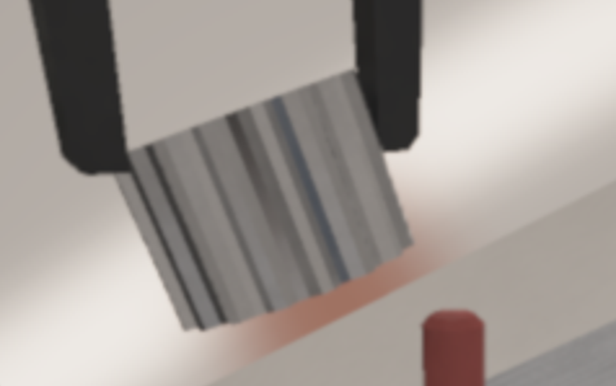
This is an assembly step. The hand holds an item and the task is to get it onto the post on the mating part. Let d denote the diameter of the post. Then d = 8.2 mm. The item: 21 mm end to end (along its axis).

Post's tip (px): x=452, y=314
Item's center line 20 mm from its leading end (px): x=233, y=119
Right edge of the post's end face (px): x=475, y=313
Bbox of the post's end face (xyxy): [430, 309, 475, 319]
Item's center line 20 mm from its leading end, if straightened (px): x=285, y=109
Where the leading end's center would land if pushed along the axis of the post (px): x=301, y=324
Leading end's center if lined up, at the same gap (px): x=452, y=272
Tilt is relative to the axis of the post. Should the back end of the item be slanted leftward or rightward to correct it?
It should be slanted rightward.
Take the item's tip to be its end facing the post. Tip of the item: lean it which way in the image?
Left
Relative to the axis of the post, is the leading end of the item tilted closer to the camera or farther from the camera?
Closer
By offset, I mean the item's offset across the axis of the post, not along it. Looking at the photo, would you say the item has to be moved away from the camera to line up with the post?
Yes
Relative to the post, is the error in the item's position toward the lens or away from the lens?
Toward the lens
